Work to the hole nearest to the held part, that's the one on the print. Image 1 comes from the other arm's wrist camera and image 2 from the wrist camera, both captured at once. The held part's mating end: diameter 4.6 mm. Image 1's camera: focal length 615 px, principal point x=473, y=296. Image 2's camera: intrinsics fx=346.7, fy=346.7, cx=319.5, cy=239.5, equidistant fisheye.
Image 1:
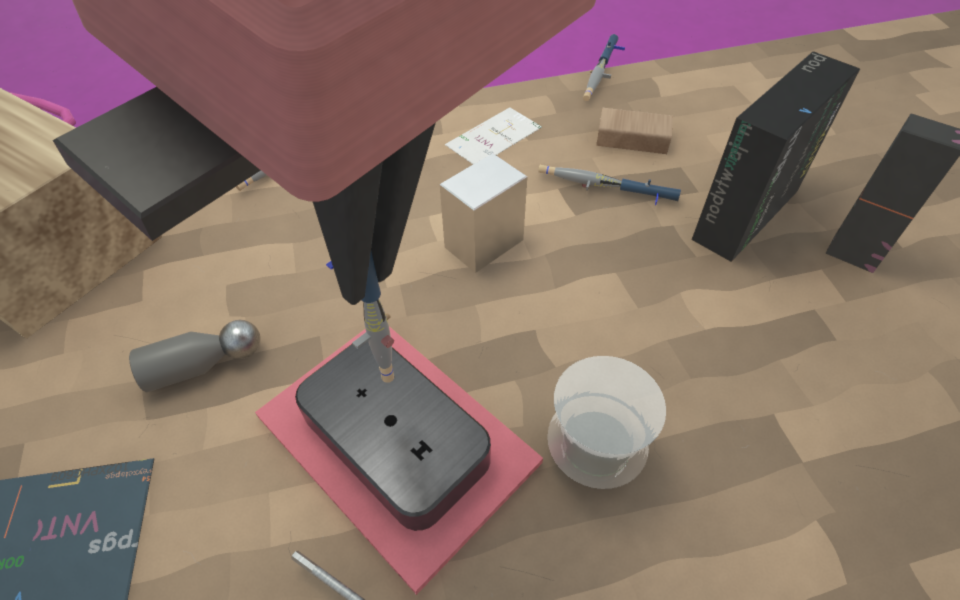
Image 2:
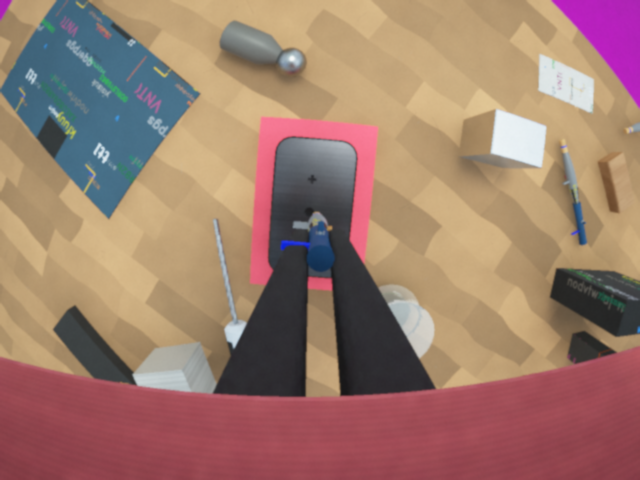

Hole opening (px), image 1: x=390, y=420
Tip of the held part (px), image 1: x=388, y=377
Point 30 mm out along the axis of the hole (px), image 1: x=380, y=381
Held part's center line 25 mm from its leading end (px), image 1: x=379, y=338
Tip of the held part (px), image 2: x=316, y=216
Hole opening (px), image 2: x=309, y=212
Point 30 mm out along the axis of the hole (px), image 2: x=308, y=219
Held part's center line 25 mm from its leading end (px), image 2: x=317, y=224
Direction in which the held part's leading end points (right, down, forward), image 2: [-0.02, -0.19, 0.98]
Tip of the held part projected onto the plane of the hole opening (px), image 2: x=316, y=210
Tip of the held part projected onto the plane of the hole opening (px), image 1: x=396, y=412

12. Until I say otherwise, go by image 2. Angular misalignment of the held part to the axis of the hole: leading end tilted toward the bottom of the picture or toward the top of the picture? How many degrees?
0°

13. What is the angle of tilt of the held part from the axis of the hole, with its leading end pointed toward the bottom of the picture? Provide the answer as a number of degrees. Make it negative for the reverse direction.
0

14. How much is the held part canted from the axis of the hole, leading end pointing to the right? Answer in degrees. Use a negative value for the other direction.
0

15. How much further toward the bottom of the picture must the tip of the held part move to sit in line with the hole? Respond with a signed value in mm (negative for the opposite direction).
0.7

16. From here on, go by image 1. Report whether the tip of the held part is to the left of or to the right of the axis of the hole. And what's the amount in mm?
3.0 mm right

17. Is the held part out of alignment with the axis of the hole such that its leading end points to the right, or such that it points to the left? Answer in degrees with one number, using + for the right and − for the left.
-1
